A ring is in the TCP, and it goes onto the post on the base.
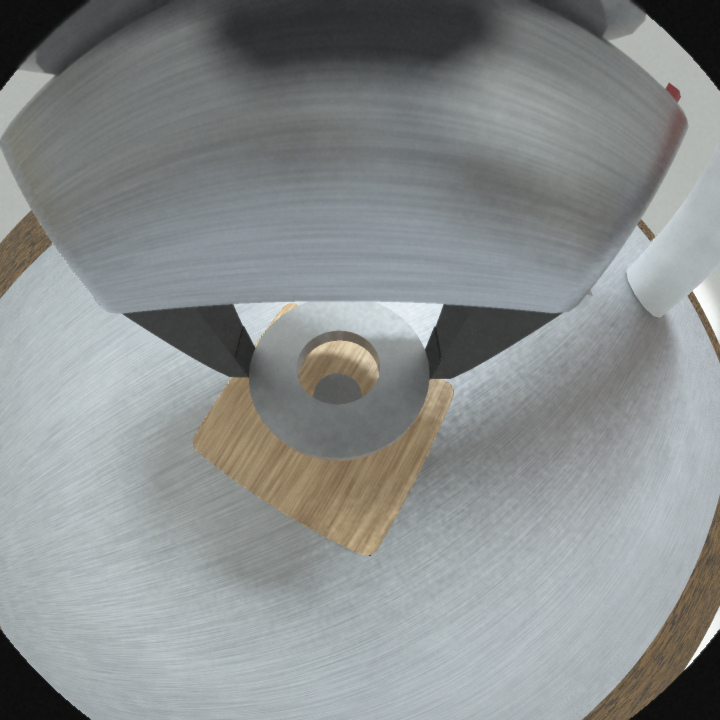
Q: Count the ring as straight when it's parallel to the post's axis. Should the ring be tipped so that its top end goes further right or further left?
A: right
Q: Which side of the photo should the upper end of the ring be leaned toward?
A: The right.
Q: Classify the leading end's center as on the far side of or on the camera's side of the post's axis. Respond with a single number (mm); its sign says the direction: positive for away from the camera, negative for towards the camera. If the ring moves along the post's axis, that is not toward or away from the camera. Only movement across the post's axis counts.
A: 4
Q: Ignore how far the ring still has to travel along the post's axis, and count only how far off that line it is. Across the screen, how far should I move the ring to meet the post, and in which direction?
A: 1 mm to the left
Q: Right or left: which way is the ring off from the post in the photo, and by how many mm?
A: Right, 1 mm
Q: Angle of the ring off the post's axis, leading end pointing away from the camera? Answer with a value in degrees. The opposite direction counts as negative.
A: -8
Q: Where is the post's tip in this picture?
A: [337, 396]
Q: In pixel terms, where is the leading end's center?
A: [338, 373]
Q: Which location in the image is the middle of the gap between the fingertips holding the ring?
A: [338, 364]
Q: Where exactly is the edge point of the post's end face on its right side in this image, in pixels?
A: [361, 395]
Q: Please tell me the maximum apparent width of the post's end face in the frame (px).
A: 48 px
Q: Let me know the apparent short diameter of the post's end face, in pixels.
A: 46 px
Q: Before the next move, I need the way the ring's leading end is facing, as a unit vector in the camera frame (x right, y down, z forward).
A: [-0.02, 0.50, 0.87]
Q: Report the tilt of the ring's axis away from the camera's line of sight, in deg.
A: 27 degrees
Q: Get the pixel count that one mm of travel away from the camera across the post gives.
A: 2.4
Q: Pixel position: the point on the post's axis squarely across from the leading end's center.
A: [337, 384]
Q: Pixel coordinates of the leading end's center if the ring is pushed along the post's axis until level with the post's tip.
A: [339, 386]
